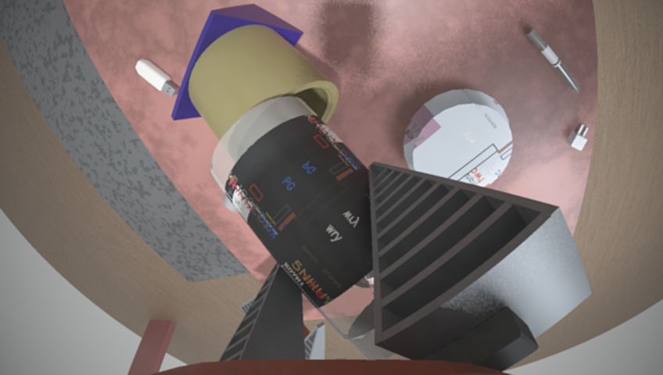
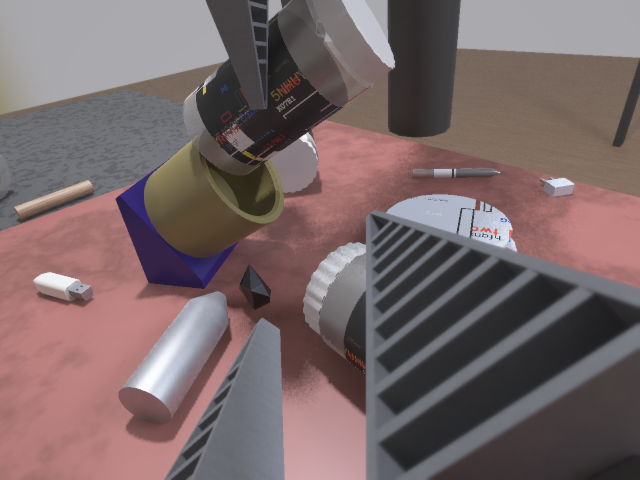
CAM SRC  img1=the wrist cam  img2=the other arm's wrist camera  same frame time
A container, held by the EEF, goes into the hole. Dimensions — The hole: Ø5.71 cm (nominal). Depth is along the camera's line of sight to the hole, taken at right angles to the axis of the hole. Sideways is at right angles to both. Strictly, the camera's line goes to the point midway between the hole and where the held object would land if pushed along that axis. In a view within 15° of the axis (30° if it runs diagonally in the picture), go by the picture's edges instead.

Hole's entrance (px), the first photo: [290, 130]
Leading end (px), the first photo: [258, 139]
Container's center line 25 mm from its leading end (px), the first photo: [291, 178]
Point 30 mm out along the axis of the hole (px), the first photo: [325, 170]
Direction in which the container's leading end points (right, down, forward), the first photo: [-0.65, -0.74, 0.18]
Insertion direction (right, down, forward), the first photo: [-0.65, -0.74, 0.18]
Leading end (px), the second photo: [220, 136]
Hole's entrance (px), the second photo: [245, 172]
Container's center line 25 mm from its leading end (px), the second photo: [248, 113]
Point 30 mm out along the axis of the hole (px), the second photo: [280, 148]
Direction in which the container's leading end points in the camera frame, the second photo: [-0.77, 0.40, 0.50]
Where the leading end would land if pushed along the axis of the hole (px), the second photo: [217, 138]
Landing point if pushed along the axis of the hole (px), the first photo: [256, 135]
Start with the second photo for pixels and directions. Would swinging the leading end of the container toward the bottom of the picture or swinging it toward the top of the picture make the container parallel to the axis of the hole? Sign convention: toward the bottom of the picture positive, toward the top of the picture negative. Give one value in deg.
0
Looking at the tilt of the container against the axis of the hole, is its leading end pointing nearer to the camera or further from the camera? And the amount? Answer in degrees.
0°
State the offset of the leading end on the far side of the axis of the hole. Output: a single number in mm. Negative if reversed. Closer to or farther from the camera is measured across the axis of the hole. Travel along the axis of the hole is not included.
-1.0
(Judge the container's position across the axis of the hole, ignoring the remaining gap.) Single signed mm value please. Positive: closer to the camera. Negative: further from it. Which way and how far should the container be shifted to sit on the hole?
-1.0
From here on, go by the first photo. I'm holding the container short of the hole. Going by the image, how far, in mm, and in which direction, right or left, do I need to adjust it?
14.9 mm, right
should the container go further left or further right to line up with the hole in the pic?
further right
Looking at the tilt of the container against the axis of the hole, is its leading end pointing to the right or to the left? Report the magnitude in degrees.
0°
